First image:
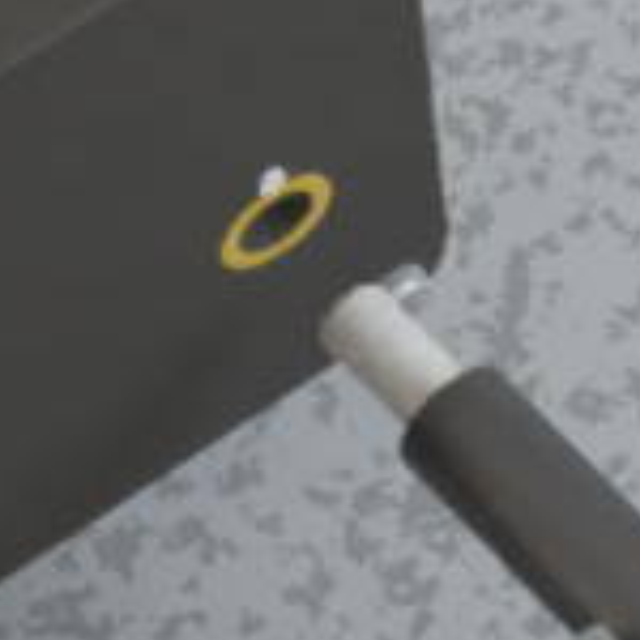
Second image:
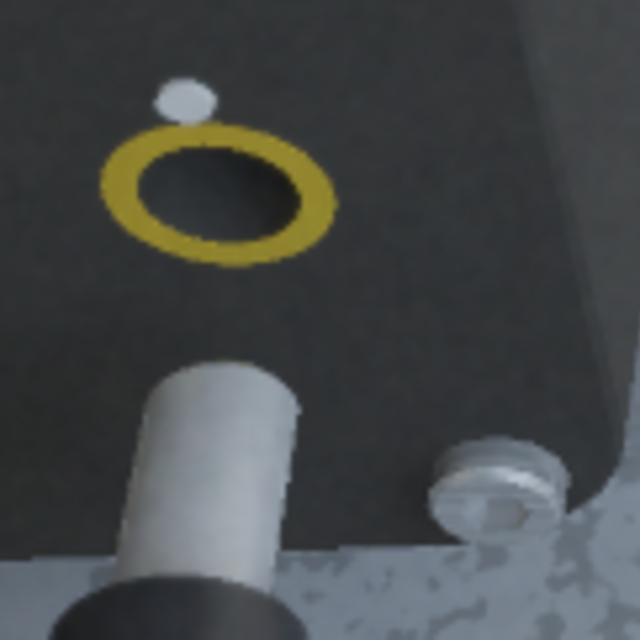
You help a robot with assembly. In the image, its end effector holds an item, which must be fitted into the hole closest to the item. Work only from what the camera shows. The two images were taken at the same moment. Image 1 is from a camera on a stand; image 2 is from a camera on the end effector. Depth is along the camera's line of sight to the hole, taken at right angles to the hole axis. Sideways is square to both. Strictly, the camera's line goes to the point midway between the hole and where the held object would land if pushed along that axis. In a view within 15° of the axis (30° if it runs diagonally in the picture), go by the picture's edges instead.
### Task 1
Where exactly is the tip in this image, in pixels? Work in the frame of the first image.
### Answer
[344, 308]
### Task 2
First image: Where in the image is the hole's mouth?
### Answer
[276, 221]
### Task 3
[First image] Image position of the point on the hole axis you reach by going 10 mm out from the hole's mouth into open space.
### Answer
[362, 328]
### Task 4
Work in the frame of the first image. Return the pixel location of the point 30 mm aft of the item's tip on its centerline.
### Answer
[636, 603]
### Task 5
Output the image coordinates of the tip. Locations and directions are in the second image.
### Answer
[225, 392]
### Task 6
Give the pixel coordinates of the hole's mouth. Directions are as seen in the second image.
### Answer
[219, 194]
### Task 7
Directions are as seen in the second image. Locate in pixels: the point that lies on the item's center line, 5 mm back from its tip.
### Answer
[205, 504]
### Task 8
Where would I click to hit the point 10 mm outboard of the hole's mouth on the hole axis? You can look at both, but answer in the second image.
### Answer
[157, 417]
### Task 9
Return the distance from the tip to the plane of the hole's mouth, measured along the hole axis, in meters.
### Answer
0.006 m
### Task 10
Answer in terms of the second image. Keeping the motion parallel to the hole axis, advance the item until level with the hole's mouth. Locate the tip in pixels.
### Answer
[260, 254]
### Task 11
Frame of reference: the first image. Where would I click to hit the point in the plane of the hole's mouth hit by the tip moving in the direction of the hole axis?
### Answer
[290, 241]
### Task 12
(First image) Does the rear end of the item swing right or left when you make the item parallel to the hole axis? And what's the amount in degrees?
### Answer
left, 5°
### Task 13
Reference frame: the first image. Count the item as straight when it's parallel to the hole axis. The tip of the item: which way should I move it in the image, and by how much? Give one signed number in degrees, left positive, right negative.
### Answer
-5°
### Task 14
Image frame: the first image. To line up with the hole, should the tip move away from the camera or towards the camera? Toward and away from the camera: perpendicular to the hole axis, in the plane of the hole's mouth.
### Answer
towards
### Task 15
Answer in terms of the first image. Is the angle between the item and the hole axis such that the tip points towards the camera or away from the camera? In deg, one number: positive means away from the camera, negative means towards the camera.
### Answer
1
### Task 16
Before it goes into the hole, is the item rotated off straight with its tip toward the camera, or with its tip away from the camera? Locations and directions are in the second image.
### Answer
It's rotated with its tip away from the camera.
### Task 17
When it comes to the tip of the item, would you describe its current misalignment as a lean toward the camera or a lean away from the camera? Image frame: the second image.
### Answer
Away
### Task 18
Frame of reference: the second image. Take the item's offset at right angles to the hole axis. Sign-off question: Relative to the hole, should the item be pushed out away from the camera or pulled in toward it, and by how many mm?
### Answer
In toward the camera, 3 mm
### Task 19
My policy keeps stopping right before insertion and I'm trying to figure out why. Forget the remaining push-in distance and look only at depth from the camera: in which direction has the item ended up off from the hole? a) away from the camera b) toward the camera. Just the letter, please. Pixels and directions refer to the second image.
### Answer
a
